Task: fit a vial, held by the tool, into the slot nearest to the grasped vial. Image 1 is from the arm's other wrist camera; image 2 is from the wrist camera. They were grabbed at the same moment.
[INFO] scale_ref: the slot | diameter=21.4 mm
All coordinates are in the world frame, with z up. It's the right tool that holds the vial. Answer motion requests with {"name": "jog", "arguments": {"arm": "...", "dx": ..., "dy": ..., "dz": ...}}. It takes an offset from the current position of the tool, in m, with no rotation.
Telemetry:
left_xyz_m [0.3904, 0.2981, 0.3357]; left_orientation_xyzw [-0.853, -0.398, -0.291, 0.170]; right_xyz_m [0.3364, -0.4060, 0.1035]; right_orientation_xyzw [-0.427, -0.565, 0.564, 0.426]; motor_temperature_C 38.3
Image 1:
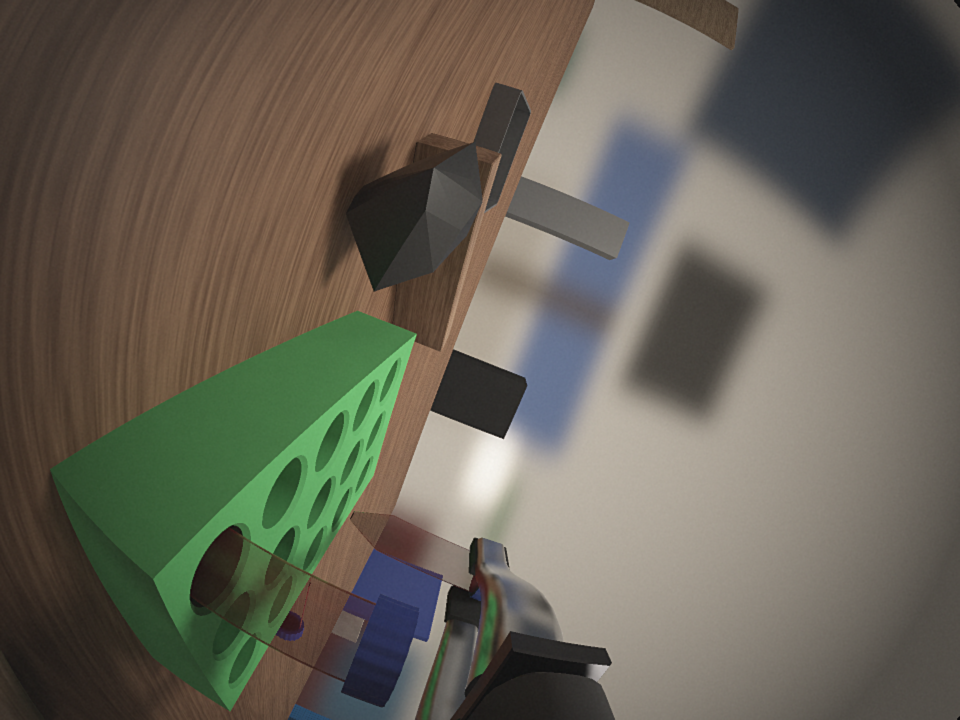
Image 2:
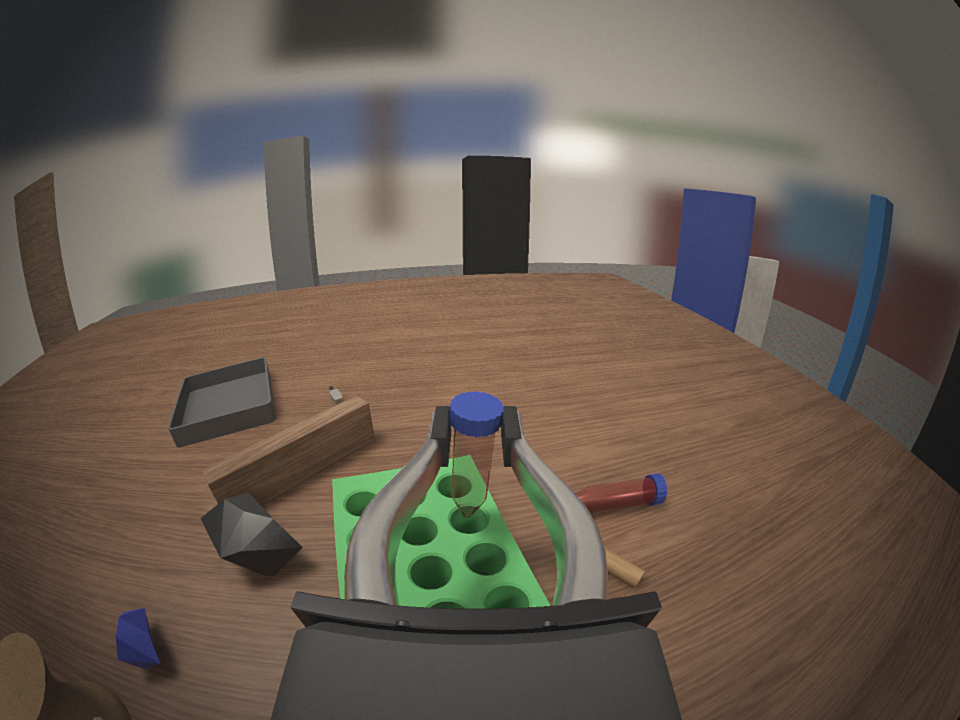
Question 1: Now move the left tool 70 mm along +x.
{"name": "jog", "arguments": {"arm": "left", "dx": 0.0700, "dy": 0.0000, "dz": 0.0000}}
